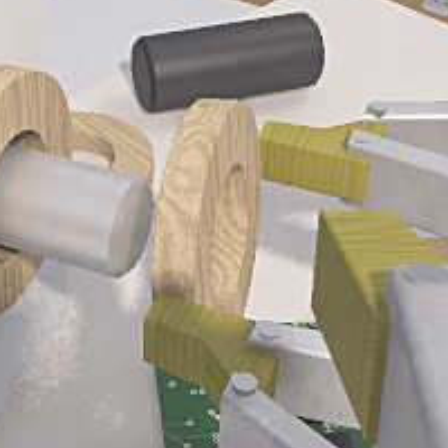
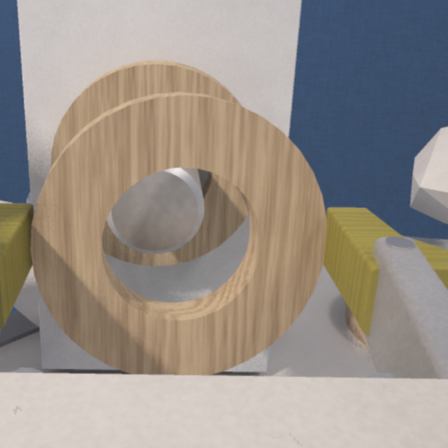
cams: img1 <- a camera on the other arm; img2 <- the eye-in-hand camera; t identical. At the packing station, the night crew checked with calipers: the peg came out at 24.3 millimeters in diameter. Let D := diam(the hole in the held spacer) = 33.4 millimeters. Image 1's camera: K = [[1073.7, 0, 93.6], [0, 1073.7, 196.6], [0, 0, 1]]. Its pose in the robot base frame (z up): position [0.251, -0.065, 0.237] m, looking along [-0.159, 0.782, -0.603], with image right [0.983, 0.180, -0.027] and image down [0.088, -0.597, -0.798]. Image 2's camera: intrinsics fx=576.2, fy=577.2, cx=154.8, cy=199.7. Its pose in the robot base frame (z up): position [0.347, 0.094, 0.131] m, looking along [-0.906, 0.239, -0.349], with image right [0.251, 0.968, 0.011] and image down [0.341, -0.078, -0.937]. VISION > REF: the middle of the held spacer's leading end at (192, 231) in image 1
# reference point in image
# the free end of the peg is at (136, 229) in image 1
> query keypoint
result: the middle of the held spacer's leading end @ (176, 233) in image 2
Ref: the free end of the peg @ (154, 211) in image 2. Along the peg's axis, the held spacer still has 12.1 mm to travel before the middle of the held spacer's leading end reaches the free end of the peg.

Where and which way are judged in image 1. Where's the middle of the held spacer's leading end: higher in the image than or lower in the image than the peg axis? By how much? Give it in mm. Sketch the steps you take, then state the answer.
Leading end at (192, 231), peg at (136, 229)
Gap along the axis ≈ 12.1 mm
Pushed straight on, it lands at (145, 218)
Its miss has a component of 12.7 px up in the image
Scale that way ≈ 4.27 px/mm
Offset = 12.7 / 4.27 = 3.0 mm
Final answer: 3.0 mm higher
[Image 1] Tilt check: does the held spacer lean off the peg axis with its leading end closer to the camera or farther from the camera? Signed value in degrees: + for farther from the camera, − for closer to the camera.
0
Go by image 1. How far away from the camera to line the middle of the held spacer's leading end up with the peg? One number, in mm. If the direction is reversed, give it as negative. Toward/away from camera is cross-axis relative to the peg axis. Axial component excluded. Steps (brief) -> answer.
Image 1: leading end at (192, 231), peg at (136, 229)
Image 2: leading end at (176, 233), peg at (154, 211)
Let g be the gap along the axis, d the offset away from image 1's camera, and s the offset downward in image 1
s ≈ -3.0 mm
In image 1 it looks 12.7 mm out along the axis: 0.95 g + 0.31 d = 12.7
In image 2 it looks 5.0 mm across the axis (right is positive): 0.76 d - 0.64 s = 5.0
Solving: g = 12.0 mm, d = 4.1 mm
Final answer: -4.1
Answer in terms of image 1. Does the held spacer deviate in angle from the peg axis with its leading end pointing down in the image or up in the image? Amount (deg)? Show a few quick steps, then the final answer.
Leading end at (192, 231)
10 mm back along its center line: (235, 236)
If it were straight, that would be at (233, 242)
The difference has a component of 6.2 px up in the image
At about 4.38 px/mm, that's 6.2 / 4.38 = 1.4 mm
Its tail end leans asin(1.4 / 10) = 8° that way, so its leading end points down in the image
Final answer: 8° down
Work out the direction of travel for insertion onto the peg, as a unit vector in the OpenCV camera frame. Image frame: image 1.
[-0.90, -0.24, 0.36]
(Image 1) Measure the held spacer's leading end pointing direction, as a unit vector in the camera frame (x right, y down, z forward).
[-0.93, -0.10, 0.35]
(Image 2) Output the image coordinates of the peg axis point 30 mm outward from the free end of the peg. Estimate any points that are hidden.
(153, 268)
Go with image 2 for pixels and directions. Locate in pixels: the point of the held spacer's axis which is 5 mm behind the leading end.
(179, 240)
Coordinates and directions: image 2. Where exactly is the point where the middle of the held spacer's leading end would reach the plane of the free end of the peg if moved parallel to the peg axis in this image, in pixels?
(175, 213)
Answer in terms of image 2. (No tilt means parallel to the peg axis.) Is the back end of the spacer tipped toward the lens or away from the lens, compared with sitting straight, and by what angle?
Toward the lens, 6°
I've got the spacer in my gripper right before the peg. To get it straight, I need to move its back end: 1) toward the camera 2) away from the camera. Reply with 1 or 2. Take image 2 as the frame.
2
